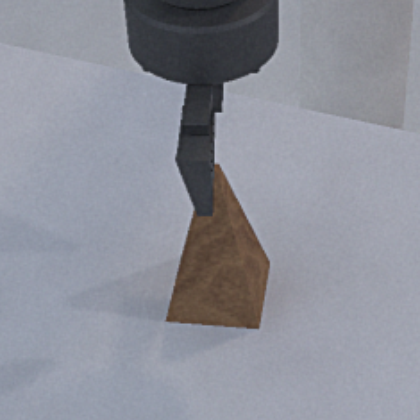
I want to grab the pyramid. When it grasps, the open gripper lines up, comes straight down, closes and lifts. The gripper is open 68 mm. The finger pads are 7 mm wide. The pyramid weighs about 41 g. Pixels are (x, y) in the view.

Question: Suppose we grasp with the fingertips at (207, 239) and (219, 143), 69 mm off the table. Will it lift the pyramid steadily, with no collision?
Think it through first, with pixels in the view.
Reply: Way in: clear.
The fingers overlap it by 13 mm from their tips.
Width at the pads: 12 mm
Once gripped, the pads press on it about 15° from head-on.
Weight: about 41 g
Center of mass: (217, 258), 0 mm horizontally from the middle of where it's gripped
The pads can hold that.
Answer: Yes.
